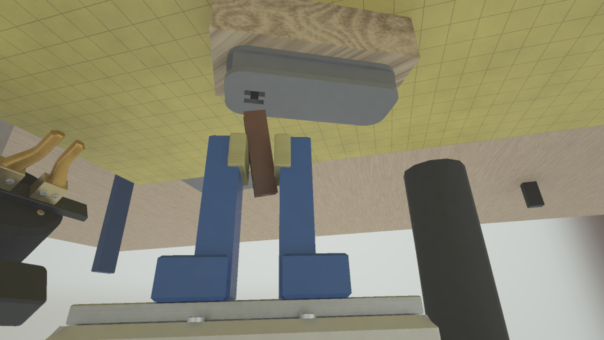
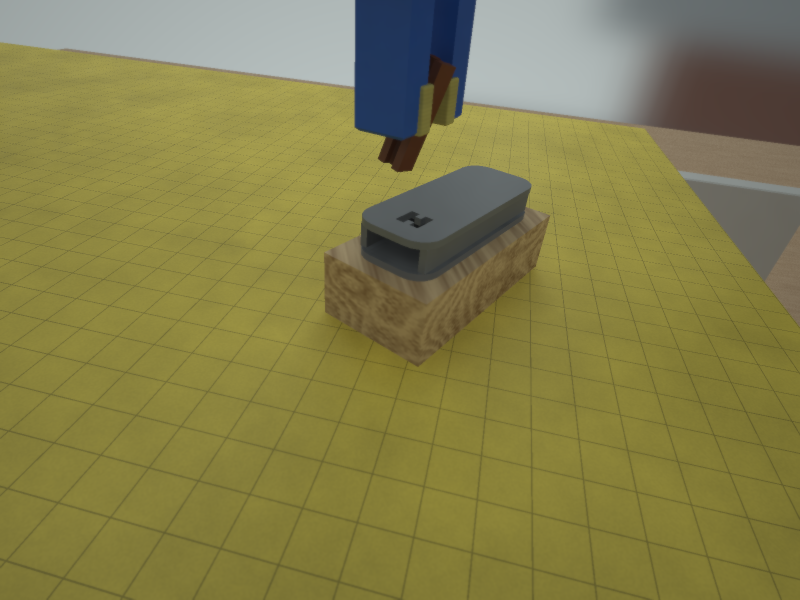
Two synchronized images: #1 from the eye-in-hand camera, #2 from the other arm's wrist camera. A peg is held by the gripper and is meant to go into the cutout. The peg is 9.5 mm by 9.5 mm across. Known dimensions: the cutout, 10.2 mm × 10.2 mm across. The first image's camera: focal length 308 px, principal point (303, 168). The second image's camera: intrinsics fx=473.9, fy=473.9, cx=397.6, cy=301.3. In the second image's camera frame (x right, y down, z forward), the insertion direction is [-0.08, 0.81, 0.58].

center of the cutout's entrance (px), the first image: (254, 97)
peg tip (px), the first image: (254, 114)
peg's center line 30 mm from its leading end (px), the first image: (263, 179)
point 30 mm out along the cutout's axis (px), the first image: (251, 150)
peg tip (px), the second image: (394, 164)
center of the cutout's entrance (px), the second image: (414, 219)
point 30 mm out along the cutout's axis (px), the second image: (423, 137)
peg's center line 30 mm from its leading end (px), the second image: (429, 80)
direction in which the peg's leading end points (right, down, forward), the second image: [-0.37, 0.76, 0.53]
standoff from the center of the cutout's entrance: 17.5 mm
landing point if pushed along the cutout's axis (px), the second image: (391, 209)
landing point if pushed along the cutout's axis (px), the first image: (255, 83)
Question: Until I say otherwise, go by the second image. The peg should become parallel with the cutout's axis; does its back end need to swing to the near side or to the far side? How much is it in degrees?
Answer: near side, 1 degree
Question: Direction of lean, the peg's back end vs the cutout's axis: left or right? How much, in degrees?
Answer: right, 17 degrees
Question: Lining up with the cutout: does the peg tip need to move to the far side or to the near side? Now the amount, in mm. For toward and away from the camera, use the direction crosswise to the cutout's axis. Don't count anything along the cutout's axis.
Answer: near side, 6.5 mm
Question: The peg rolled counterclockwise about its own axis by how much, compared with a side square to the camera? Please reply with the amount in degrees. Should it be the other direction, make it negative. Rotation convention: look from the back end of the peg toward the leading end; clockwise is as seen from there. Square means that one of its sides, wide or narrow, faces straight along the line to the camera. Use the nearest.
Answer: -30
